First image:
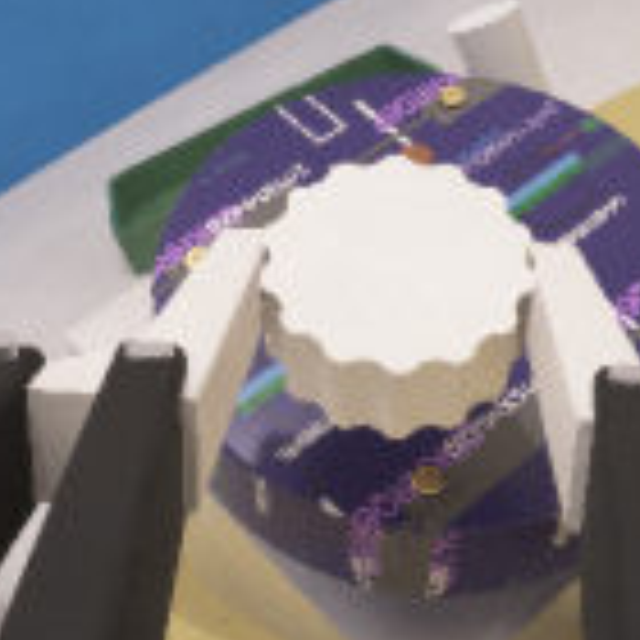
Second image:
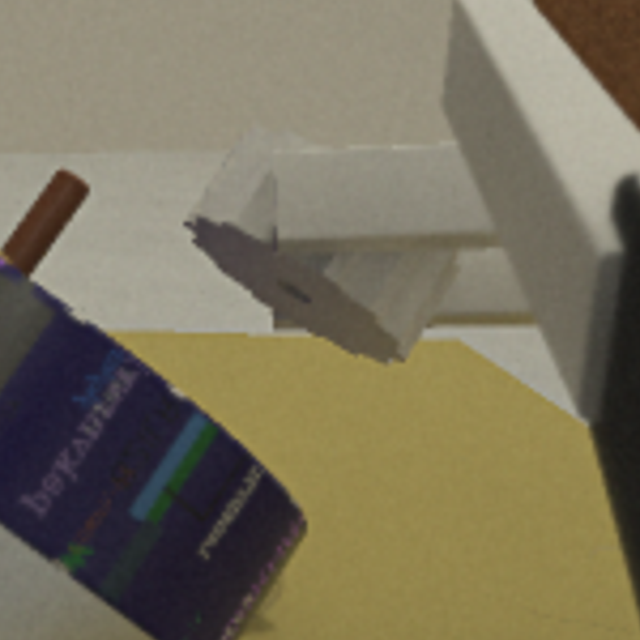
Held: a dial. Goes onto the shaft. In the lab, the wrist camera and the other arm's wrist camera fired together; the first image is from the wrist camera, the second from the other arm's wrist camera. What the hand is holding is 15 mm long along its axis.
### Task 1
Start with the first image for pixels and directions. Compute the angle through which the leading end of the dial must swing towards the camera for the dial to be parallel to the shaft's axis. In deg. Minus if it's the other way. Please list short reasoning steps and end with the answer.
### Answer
Leading end at [394, 326]
10 mm back along its center line: [396, 280]
If it were straight, that would be at [396, 281]
The difference has a component of 0.8 px away from the camera
At about 6.19 px/mm, that's 0.8 / 6.19 = 0.1 mm
Its back end leans asin(0.1 / 10) = 1° that way, so its leading end points towards the camera
Answer: -1
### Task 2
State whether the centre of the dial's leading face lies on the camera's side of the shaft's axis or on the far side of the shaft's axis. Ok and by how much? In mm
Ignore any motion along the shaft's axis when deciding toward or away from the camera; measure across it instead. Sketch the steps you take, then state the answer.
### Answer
The first image: leading end at [394, 326], shaft at [416, 154]
The second image: leading end at [292, 291], shaft at [75, 178]
Let g be the gap along the axis, d the offset away from the first image's camera, and s the offset to the right in the first image
s ≈ -1.9 mm
In the first image it looks -23.1 mm out along the axis: 0.69 g + 0.73 d + 0.01 s = -23.1
In the second image it looks 4.6 mm out along the axis: 0.98 g - 0.05 d - 0.2 s = 4.6
Solving: g = 2.6 mm, d = -34.0 mm
Answer: camera's side, 34.0 mm
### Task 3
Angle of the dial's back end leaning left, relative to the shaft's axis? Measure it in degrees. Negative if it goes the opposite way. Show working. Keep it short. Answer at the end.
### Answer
Leading end at [394, 326]
10 mm back along its center line: [396, 280]
If it were straight, that would be at [396, 281]
The difference has a component of 0.1 px left
At about 7.8 px/mm, that's 0.1 / 7.8 = 0.0 mm
Its back end leans asin(0.0 / 10) = 0° that way
Answer: 0
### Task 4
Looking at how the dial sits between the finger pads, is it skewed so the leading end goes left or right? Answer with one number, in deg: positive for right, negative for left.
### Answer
0
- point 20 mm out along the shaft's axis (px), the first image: [421, 58]
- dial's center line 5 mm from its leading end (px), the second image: [312, 261]
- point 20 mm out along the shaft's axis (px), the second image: [155, 66]
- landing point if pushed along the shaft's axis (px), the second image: [282, 306]
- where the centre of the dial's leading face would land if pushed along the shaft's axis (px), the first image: [394, 337]
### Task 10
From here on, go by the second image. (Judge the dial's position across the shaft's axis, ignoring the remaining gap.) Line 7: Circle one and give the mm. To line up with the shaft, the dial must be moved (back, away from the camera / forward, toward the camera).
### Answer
Back, away from the camera, 8.2 mm
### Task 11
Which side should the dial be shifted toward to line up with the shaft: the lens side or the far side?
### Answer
the far side
